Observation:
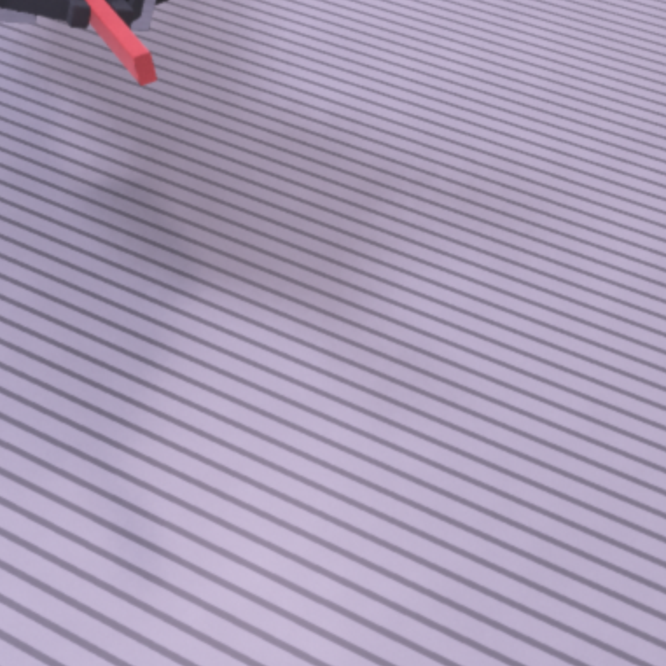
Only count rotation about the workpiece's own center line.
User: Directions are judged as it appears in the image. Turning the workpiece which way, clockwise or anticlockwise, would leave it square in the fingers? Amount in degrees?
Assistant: Clockwise, 23 degrees

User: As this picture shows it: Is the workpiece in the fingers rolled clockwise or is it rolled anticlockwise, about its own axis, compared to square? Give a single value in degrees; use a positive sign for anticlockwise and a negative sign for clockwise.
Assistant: 23

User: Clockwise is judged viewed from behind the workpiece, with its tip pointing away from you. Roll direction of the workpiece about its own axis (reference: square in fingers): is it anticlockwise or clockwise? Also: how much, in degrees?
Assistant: Clockwise, 23 degrees

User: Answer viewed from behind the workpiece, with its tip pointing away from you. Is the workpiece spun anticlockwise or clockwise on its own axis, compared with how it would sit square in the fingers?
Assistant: Clockwise
